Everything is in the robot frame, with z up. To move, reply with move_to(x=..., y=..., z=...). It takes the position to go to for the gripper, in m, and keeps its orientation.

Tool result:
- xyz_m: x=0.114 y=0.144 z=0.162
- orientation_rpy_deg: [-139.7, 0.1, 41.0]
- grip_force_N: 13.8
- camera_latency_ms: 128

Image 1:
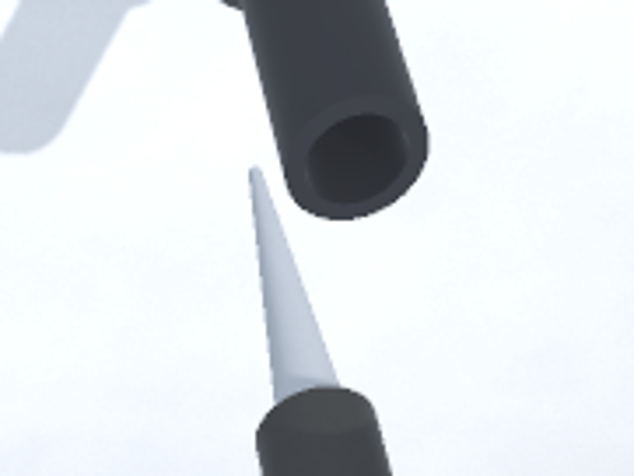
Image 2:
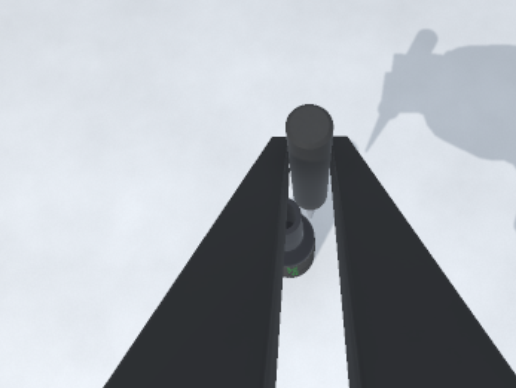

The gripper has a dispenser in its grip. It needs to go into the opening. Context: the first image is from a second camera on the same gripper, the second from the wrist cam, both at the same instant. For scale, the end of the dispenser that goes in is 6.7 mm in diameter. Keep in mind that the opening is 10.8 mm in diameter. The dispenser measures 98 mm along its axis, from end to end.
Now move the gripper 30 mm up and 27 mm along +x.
move_to(x=0.141, y=0.144, z=0.192)
